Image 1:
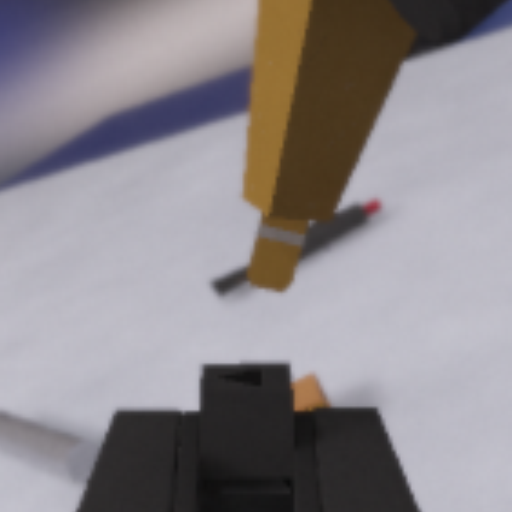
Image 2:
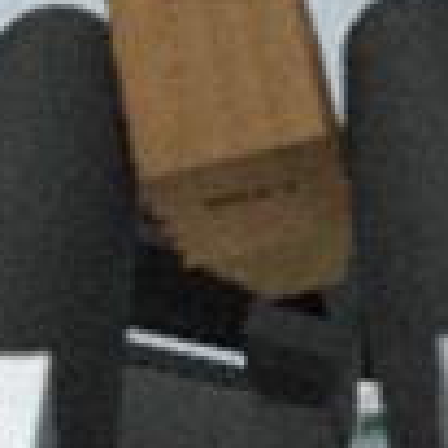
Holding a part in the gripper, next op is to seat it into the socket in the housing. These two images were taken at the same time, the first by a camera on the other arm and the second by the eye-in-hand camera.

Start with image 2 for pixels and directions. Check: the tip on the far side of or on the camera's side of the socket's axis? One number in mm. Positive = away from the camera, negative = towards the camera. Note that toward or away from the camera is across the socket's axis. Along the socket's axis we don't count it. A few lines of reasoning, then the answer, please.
Image 2: tip at (310, 271), socket at (305, 296)
Image 1: tip at (266, 286), socket at (246, 376)
Let g be the gap along the axis, d the offset away from image 2's camera, and s the offset to the right in image 2
s ≈ 0.4 mm
In image 2 it looks 2.2 mm out along the axis: 0.44 g + 0.9 d = 2.2
In image 1 it looks 9.8 mm out along the axis: 0.94 g - 0.1 d + 0.33 s = 9.8
Solving: g = 10.0 mm, d = -2.5 mm
=> -2.5
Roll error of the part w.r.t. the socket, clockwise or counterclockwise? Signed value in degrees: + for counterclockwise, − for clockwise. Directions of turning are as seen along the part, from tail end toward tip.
28
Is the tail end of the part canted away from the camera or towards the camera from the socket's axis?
Towards
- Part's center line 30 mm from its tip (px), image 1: (334, 21)
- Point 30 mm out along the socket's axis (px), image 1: (243, 108)
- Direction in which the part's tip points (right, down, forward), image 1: [-0.23, 0.95, 0.23]
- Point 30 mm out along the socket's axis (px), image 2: (305, 125)
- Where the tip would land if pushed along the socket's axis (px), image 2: (309, 322)
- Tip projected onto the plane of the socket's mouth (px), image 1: (266, 373)
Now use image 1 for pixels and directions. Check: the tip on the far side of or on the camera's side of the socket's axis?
Far side
